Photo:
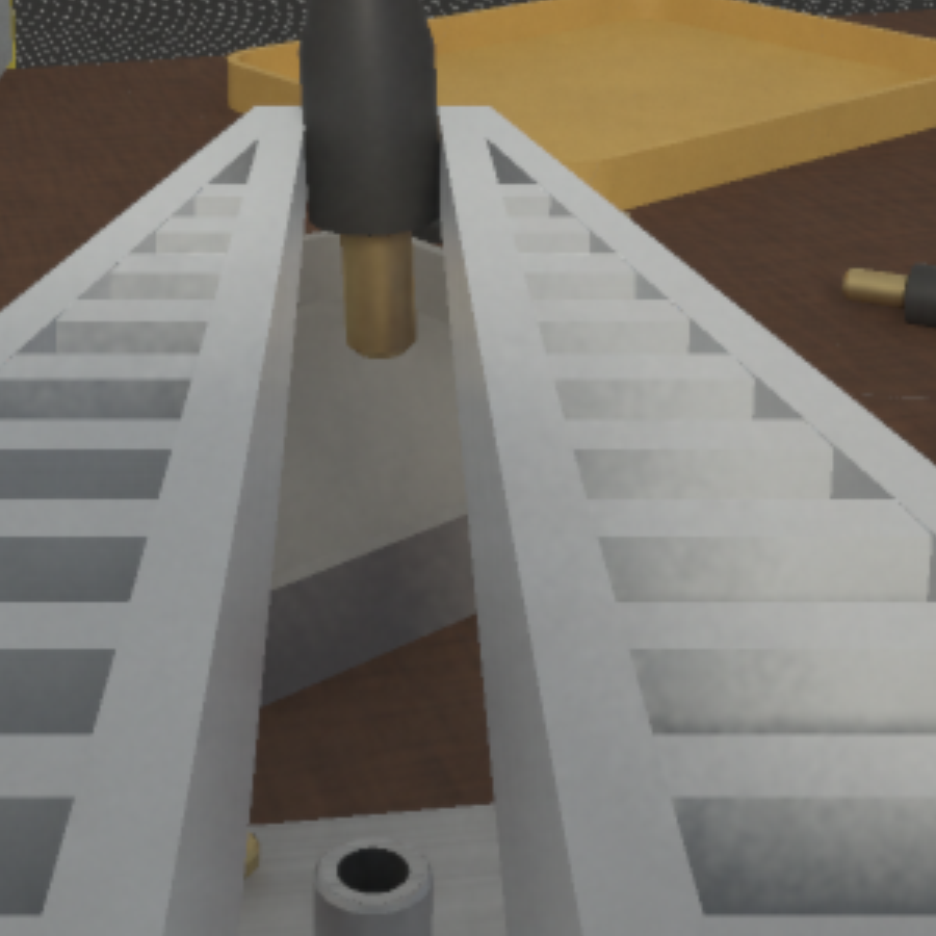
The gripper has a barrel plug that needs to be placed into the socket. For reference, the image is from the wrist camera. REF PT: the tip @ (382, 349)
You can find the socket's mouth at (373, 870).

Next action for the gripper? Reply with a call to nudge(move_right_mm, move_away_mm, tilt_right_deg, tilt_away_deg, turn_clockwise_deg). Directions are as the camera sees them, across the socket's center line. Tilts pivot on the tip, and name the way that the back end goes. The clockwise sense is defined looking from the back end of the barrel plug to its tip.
nudge(-0.7, -2.5, 3, 0, 0)
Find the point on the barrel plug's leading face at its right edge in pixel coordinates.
(406, 348)
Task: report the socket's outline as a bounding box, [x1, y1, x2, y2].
[336, 848, 409, 894]
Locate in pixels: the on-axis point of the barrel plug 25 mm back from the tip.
(365, 34)
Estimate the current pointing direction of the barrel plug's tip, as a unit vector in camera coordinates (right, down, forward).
[0.05, 0.97, 0.25]
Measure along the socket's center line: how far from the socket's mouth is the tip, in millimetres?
44.6 mm
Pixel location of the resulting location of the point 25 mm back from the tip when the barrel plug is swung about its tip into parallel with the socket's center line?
(382, 34)
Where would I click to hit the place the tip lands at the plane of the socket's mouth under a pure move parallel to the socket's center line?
(381, 851)
